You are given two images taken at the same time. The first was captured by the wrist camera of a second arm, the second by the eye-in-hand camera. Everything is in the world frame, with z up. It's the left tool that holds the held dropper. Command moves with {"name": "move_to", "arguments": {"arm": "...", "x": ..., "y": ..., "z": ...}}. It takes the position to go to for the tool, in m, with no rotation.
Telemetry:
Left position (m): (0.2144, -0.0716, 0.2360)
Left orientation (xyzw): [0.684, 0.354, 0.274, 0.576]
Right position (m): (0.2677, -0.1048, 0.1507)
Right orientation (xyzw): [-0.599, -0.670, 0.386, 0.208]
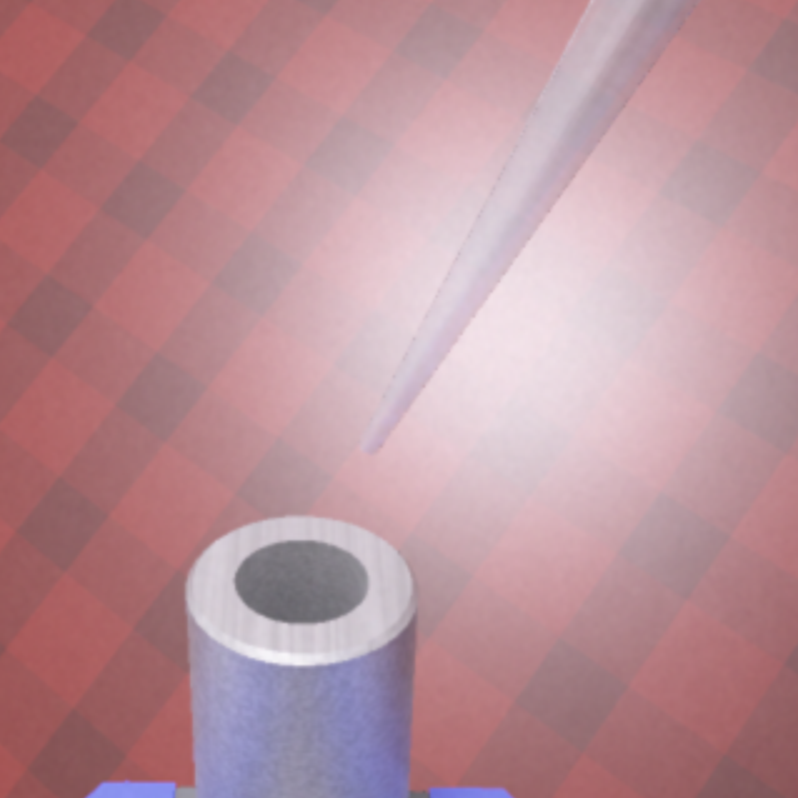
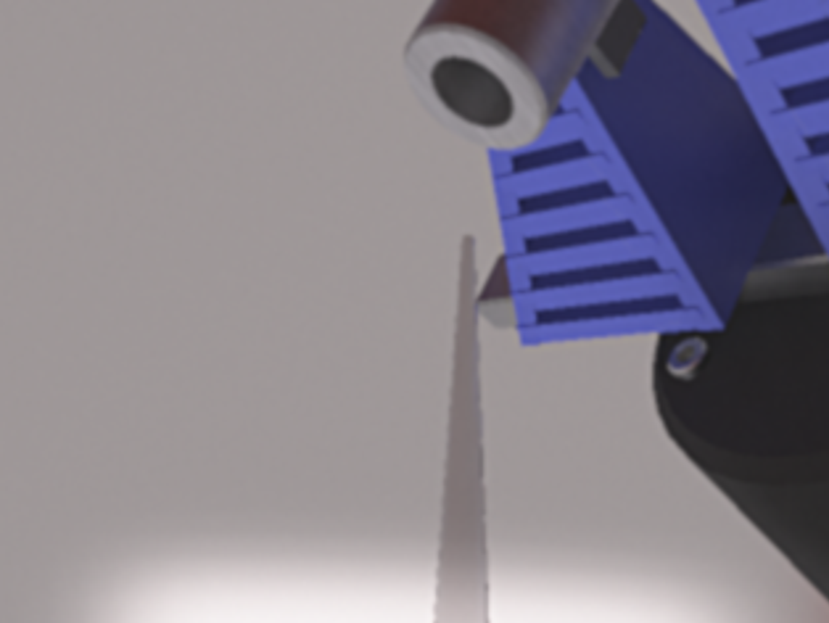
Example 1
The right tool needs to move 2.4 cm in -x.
{"name": "move_to", "arguments": {"arm": "right", "x": 0.2437, "y": -0.1048, "z": 0.1507}}
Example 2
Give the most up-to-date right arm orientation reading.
[-0.599, -0.670, 0.386, 0.208]
